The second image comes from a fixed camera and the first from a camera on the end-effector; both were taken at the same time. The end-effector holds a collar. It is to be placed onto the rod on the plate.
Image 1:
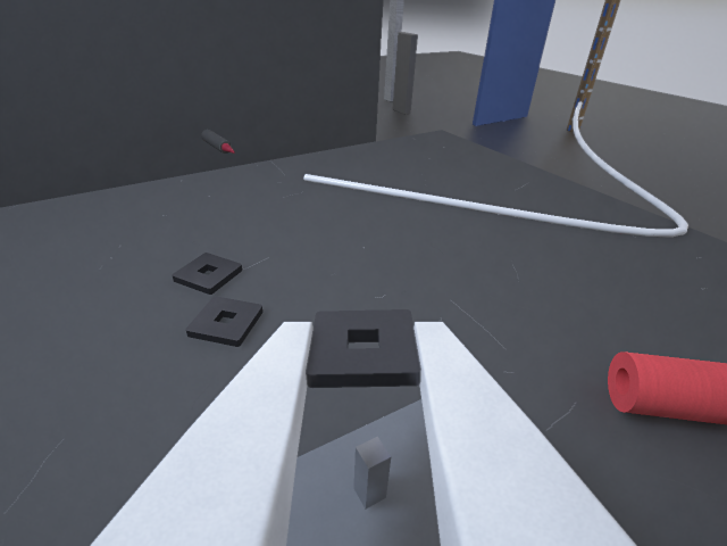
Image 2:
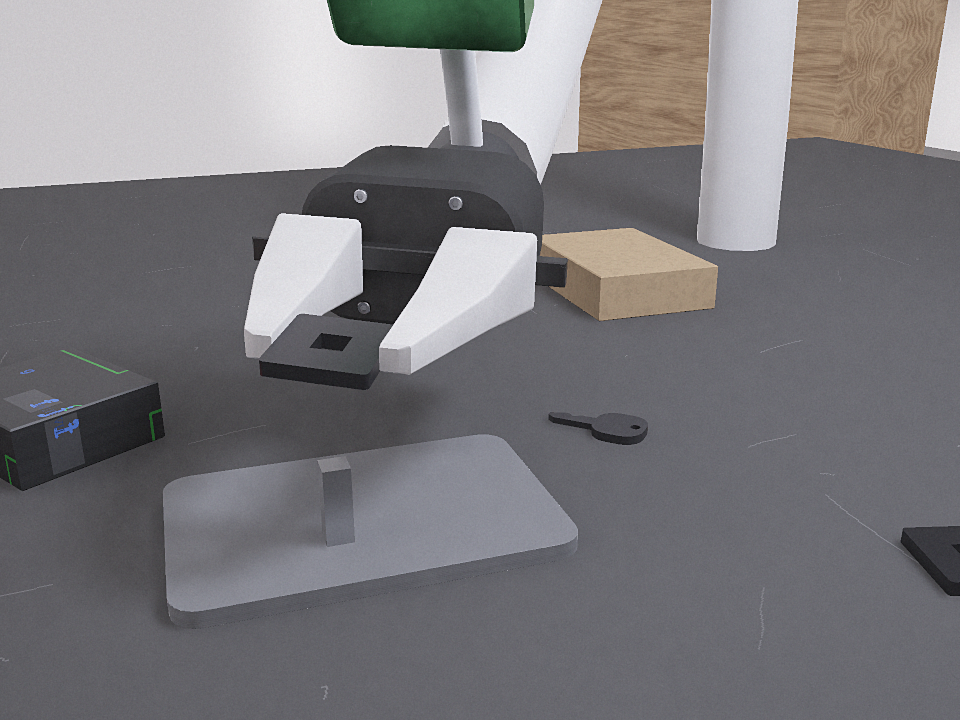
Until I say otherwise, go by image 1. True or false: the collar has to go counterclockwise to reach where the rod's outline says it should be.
True.
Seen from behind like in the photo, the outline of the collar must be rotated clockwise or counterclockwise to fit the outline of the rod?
counterclockwise
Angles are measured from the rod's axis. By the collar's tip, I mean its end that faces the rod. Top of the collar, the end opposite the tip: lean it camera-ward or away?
Camera-ward
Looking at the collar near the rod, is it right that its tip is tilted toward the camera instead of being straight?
Yes
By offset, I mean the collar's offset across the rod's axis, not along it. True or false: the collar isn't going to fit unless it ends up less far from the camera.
True
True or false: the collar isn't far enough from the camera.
False
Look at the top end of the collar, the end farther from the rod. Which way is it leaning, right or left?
Left
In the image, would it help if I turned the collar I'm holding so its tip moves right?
No
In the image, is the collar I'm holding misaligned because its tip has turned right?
Yes
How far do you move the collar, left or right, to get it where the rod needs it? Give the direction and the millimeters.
5.1 mm right
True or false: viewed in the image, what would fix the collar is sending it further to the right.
True
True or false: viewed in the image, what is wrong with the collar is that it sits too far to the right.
False
